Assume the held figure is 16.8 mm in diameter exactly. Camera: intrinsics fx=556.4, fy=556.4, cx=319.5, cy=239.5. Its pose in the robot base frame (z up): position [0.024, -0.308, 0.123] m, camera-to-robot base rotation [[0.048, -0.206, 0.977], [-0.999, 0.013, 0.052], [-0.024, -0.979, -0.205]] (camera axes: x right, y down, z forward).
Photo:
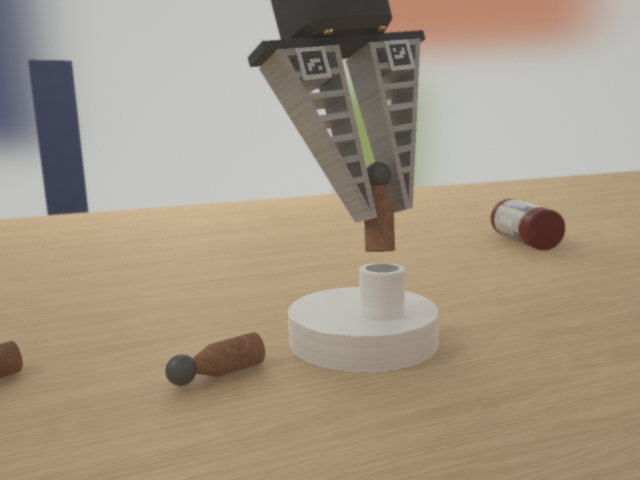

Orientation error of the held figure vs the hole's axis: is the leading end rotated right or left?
Right
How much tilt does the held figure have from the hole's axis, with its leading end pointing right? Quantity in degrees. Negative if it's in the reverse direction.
2
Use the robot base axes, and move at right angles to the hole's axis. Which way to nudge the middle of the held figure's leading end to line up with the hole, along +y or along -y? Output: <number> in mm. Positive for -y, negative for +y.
0.6
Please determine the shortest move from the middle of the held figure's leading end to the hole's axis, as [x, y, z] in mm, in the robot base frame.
[-8.1, -0.6, 0.0]
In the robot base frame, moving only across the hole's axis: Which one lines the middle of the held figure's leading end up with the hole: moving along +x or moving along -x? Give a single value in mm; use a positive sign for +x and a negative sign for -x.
-8.1
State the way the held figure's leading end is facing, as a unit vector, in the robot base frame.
[-0.28, -0.01, -0.96]
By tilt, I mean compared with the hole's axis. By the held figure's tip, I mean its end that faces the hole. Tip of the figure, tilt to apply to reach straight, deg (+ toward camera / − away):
-16°
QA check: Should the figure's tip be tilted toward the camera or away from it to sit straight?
The tip should be tilted 16° away from the camera.
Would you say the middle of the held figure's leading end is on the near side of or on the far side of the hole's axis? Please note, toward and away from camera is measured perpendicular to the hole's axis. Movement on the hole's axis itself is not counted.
Far side
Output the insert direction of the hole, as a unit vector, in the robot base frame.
[0.00, 0.00, -1.00]
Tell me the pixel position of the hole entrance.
(382, 268)
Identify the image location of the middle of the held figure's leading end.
(380, 251)
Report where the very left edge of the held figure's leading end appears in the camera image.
(365, 251)
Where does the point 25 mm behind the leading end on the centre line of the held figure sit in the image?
(378, 206)
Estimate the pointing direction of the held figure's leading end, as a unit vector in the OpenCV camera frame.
[0.02, 1.00, -0.08]
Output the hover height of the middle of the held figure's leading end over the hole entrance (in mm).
7.6
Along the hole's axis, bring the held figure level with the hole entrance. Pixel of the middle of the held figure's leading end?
(380, 264)
